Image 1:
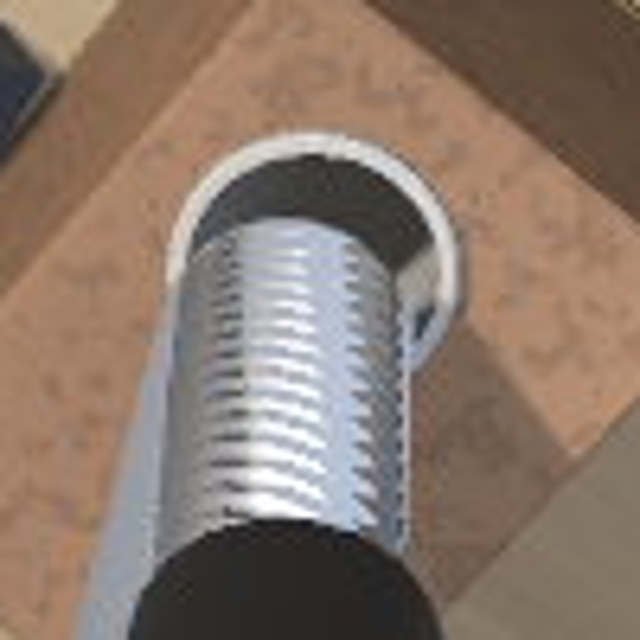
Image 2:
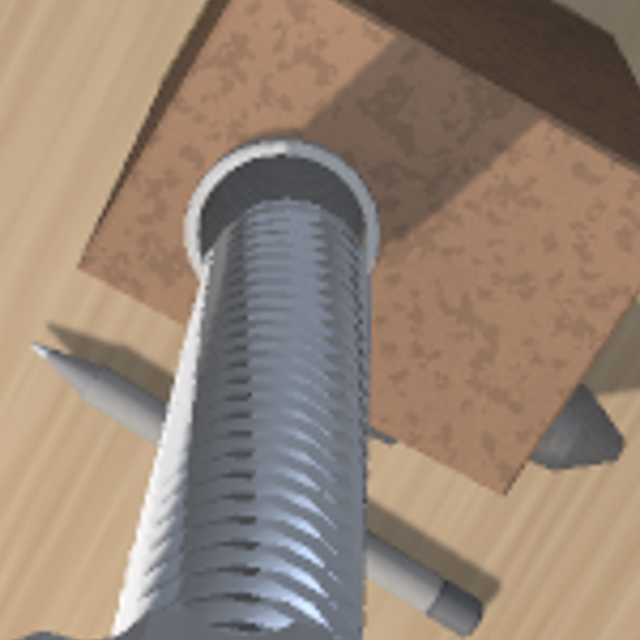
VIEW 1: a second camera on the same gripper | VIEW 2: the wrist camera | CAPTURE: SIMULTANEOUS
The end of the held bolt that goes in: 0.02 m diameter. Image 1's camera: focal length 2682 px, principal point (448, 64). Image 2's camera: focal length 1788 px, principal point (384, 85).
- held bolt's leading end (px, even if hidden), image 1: (287, 329)
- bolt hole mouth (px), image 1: (313, 275)
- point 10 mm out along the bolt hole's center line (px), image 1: (309, 320)
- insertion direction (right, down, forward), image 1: [-0.02, -0.28, 0.96]
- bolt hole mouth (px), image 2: (282, 235)
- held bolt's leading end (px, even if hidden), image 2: (288, 275)
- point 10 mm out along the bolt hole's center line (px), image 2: (277, 264)
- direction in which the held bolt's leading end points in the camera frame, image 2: [0.00, -0.28, 0.96]
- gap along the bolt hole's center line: 9.4 mm
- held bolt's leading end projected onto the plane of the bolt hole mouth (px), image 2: (292, 247)
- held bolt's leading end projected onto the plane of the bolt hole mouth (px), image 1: (292, 286)

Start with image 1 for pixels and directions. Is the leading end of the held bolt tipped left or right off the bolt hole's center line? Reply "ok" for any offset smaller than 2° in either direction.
ok

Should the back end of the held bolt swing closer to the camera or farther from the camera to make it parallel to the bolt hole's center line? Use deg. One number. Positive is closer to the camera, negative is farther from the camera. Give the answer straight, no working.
0

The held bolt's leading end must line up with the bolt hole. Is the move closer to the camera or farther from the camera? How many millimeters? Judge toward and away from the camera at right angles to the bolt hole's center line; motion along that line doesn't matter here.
1.2 mm closer

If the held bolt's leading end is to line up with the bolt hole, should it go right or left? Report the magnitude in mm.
1.6 mm right

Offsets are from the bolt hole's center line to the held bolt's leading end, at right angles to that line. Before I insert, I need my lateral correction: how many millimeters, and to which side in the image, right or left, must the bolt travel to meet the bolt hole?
1.6 mm, right
